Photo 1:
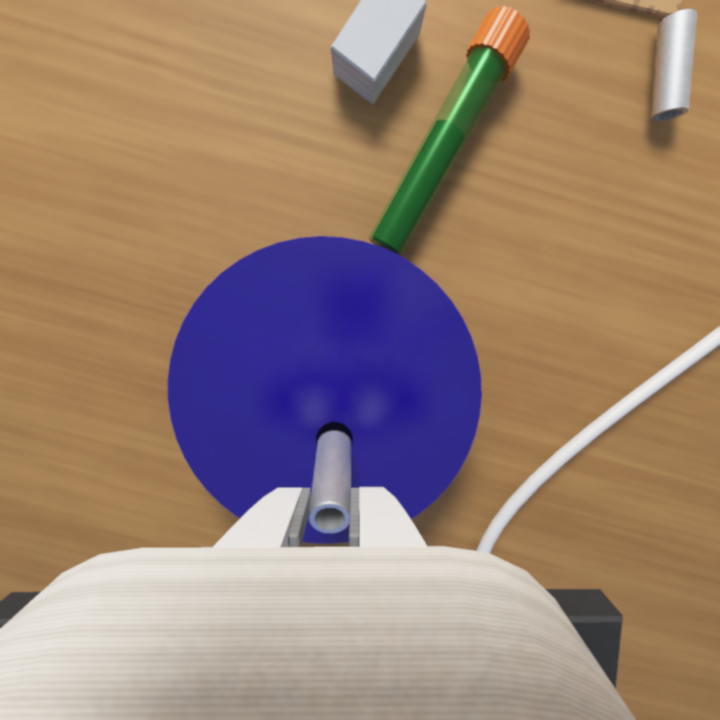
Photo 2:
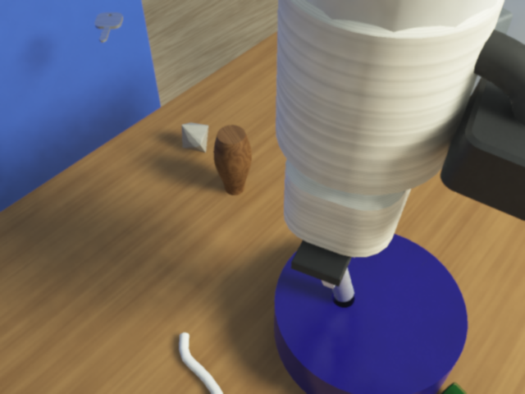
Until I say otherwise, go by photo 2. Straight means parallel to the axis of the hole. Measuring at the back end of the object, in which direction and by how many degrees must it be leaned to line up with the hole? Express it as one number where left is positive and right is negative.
-17°
